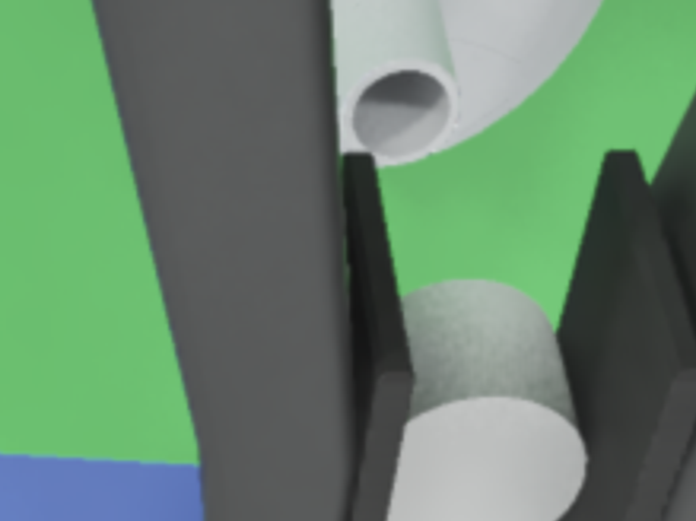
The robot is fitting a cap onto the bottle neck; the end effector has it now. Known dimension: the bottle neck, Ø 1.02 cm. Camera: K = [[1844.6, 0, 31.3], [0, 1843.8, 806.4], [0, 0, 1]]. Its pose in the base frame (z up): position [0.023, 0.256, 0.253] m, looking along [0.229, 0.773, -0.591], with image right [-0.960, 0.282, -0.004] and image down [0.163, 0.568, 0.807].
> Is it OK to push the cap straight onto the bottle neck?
Yes. It's lined up and straight, so guide it straight on.
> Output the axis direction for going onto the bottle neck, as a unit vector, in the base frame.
[0.00, 0.00, -1.00]
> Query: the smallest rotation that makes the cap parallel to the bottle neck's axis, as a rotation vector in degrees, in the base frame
[0, 0, 0]
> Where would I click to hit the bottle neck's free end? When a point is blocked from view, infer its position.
[401, 114]
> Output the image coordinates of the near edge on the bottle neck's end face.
[391, 62]
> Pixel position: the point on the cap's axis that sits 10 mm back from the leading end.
[467, 453]
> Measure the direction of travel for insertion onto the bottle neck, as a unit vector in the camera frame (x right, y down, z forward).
[0.00, -0.81, 0.59]
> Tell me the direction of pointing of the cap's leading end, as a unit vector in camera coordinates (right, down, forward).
[0.00, -0.81, 0.59]
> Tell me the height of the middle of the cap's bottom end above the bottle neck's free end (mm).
32.4
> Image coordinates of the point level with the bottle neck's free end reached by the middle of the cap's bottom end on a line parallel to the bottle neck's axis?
[400, 110]
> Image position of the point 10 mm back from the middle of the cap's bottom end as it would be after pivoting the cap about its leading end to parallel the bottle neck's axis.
[467, 453]
